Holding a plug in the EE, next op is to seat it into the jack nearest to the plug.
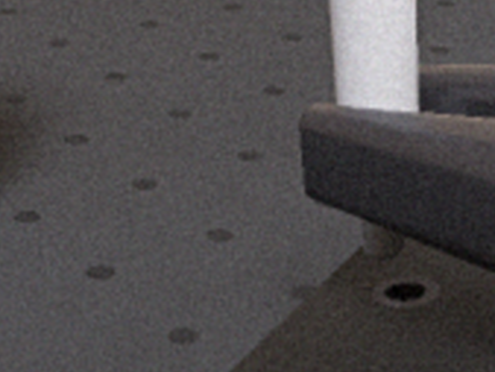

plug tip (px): x=384, y=253
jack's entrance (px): x=405, y=291
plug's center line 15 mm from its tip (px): x=378, y=136

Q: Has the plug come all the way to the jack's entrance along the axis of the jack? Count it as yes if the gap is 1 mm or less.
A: no
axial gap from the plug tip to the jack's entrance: 0.0054 m
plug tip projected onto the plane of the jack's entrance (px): x=385, y=292
